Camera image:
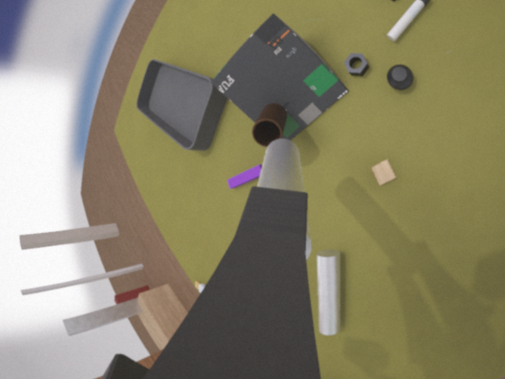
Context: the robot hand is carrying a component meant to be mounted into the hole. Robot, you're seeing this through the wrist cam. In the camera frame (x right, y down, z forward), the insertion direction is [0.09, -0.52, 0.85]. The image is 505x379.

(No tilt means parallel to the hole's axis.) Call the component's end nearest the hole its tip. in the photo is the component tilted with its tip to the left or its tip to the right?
left

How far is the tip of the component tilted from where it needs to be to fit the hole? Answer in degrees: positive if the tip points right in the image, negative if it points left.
-2.2°

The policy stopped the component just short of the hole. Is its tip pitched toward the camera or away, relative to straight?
Its tip is pitched away from the camera.

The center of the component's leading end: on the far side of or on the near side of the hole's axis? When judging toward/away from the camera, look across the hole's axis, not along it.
near side
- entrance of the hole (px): (266, 133)
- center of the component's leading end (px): (282, 154)
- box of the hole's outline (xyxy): [253, 120, 280, 145]
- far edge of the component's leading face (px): (277, 169)
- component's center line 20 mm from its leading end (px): (281, 166)
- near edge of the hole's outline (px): (270, 121)
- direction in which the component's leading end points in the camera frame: [0.00, -0.39, 0.92]
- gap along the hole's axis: 38 mm
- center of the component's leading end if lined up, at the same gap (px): (257, 156)
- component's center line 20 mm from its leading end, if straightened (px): (278, 171)
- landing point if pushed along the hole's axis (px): (287, 131)
